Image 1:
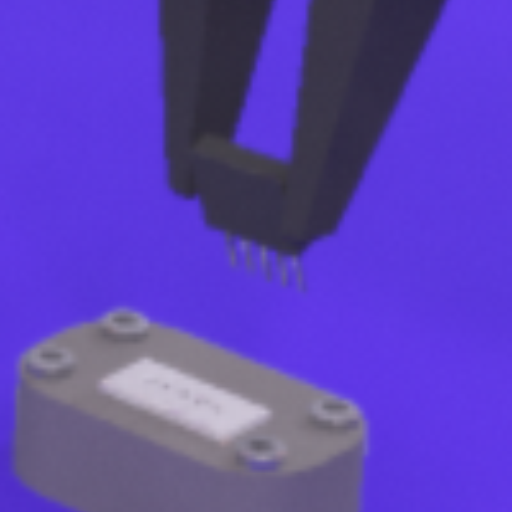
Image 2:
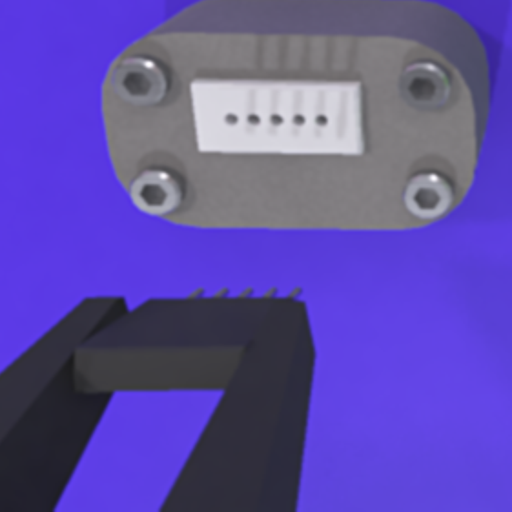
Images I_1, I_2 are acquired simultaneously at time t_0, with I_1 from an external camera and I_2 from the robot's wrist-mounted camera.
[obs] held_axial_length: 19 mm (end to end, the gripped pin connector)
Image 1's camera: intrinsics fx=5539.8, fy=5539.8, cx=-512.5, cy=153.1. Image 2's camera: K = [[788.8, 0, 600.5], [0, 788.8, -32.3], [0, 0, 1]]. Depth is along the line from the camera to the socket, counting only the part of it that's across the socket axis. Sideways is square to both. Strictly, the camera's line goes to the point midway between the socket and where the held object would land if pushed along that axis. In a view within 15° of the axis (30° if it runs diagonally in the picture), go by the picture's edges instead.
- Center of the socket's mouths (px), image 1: [184, 393]
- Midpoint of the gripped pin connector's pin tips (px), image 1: [269, 277]
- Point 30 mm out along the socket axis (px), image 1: [201, 163]
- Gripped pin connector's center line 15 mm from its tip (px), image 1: [248, 182]
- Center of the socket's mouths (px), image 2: [276, 120]
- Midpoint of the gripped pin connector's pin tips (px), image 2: [249, 291]
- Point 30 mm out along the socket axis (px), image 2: [128, 300]
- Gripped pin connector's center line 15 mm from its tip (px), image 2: [181, 350]
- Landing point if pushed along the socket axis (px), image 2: [284, 233]
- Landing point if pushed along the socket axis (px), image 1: [263, 355]
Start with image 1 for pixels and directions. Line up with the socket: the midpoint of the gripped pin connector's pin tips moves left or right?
Left
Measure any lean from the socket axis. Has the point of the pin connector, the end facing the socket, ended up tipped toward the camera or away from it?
Away from it
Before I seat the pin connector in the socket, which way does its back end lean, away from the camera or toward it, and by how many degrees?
Toward the camera, by 15 degrees.
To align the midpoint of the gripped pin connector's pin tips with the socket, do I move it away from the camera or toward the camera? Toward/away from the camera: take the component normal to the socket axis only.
Toward
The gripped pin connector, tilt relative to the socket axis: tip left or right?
Right
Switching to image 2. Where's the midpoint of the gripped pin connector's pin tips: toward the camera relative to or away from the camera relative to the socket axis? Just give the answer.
Away
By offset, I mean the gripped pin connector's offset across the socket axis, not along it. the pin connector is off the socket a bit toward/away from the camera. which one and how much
away, 12.3 mm
